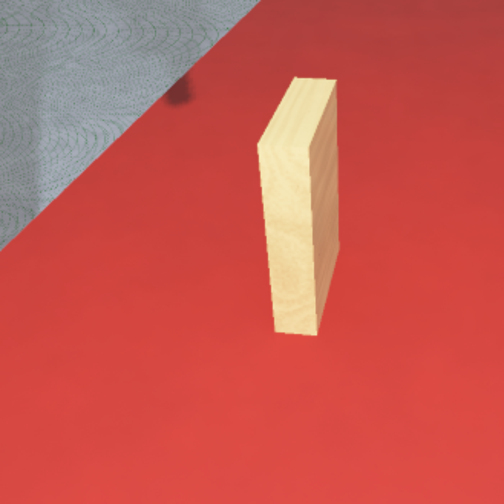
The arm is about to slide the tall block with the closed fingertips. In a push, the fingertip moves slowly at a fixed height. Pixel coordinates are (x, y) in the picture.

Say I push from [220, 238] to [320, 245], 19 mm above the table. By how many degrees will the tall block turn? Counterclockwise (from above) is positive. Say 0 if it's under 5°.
-30
